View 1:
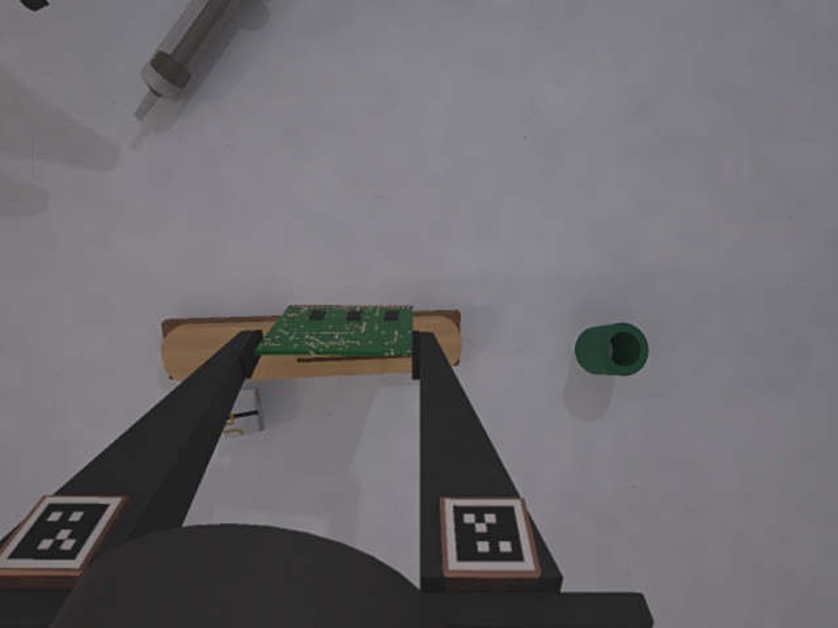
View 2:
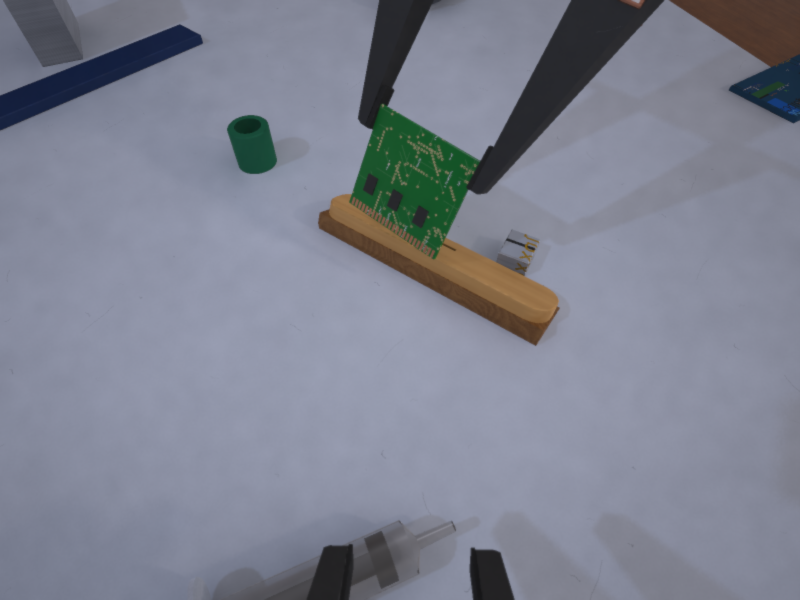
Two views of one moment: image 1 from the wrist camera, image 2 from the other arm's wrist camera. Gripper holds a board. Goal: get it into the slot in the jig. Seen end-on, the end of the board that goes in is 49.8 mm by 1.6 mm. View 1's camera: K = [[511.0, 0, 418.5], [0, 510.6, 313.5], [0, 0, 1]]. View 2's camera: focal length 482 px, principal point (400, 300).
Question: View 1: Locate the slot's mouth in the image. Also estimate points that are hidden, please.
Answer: (356, 357)
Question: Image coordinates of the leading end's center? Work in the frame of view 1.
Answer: (351, 306)
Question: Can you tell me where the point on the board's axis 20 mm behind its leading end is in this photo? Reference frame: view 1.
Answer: (344, 323)
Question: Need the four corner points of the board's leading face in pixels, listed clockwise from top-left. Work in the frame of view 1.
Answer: (290, 304), (412, 305), (412, 309), (291, 308)
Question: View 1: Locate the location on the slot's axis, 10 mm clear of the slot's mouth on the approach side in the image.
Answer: (356, 366)
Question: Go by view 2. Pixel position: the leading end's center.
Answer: (390, 230)
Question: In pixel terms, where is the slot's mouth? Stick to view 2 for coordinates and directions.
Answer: (413, 229)
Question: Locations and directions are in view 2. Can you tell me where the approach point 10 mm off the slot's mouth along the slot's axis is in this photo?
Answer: (417, 211)
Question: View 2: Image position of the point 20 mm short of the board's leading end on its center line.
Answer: (406, 191)
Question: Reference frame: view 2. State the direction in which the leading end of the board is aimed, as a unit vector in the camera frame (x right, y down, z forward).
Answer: [-0.34, 0.75, 0.57]
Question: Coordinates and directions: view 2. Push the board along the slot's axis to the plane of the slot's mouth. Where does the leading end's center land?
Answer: (387, 244)
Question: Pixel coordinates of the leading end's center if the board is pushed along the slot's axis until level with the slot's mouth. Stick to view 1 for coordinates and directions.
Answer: (351, 301)
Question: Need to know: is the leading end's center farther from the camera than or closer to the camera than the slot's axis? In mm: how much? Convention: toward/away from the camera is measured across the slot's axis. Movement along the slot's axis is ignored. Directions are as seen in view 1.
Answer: 25.1 mm closer
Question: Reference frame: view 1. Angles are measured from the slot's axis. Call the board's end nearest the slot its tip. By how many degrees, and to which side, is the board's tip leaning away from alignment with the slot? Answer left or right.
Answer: 7.4 degrees, right
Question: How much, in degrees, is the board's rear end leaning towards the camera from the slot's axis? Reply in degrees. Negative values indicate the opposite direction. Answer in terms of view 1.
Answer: -1.8
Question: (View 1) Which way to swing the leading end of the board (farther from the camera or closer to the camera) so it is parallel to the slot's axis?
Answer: farther
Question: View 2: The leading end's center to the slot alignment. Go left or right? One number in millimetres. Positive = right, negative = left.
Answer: 10.2
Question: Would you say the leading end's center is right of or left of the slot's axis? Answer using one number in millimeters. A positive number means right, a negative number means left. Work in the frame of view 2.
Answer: -10.2
